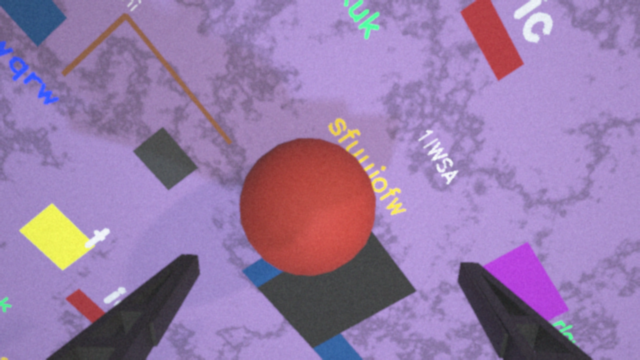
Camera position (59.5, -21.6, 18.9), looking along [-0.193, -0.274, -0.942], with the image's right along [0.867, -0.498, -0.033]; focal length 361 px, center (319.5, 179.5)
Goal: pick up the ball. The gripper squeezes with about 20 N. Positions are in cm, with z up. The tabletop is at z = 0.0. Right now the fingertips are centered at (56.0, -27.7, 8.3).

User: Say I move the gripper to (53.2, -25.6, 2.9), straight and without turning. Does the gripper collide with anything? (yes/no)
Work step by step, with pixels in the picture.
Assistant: Path of the gripper's tip: (327, 267) to (258, 196)
Height above the table: 8.3 cm to 2.9 cm
After 4.8 cm, a finger hits the ball at (372, 221).
Answer: yes
